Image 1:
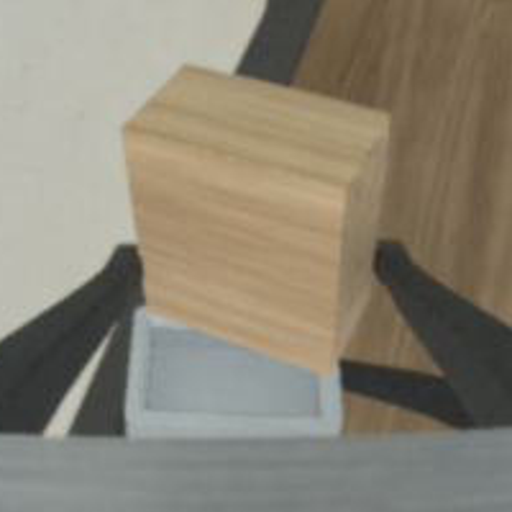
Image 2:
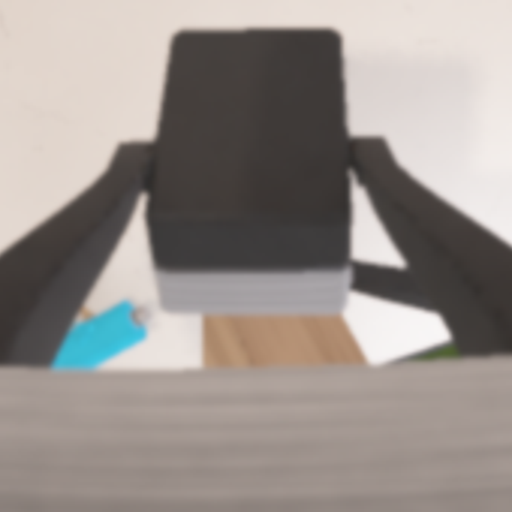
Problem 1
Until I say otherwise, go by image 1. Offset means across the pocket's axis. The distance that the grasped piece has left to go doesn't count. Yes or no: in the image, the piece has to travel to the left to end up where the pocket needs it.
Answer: Yes
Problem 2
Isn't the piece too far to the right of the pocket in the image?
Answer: Yes
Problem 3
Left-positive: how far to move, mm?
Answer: 3.4 mm
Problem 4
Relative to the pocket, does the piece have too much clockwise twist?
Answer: Yes.
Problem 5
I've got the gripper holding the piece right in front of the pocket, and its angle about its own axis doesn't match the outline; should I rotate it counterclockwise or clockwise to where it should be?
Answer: Rotate it 26° counterclockwise.
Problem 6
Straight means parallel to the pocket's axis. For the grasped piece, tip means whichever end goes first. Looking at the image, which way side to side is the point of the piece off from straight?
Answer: Right
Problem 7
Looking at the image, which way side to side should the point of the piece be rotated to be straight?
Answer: Left
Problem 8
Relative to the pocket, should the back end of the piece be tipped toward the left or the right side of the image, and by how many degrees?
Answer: Toward the right side, 6 degrees
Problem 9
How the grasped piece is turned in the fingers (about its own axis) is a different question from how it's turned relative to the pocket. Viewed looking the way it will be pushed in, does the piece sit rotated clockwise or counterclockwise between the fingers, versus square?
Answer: clockwise
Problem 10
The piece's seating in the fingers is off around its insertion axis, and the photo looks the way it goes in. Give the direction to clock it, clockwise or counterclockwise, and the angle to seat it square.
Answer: counterclockwise, 26°
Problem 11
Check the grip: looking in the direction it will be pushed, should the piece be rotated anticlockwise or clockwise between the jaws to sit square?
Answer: It should be rotated anticlockwise between the jaws.
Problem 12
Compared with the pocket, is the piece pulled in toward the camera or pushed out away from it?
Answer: Pulled in
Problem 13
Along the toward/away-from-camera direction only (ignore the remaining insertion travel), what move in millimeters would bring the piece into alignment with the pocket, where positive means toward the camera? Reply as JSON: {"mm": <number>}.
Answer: {"mm": -5.1}
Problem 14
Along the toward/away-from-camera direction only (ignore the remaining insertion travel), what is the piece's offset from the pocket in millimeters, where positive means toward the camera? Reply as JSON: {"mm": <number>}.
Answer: {"mm": 5.1}
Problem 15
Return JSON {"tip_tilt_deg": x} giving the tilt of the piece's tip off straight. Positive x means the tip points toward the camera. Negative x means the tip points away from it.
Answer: {"tip_tilt_deg": 4}
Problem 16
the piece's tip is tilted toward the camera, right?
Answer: yes
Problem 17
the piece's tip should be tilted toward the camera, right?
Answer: no
